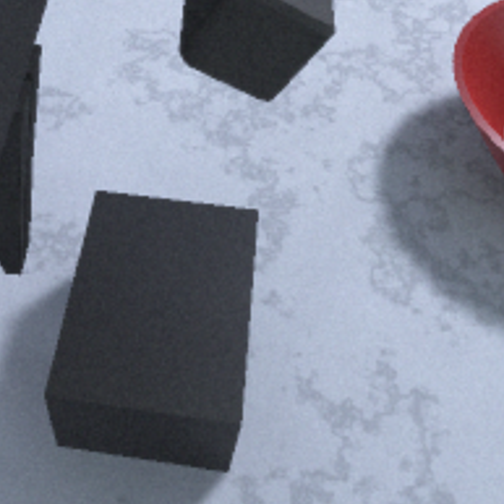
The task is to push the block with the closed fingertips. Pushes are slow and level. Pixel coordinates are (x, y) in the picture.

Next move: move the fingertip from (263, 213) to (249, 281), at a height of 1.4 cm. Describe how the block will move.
It slides, and turns clockwise by about 15° (seen from above).
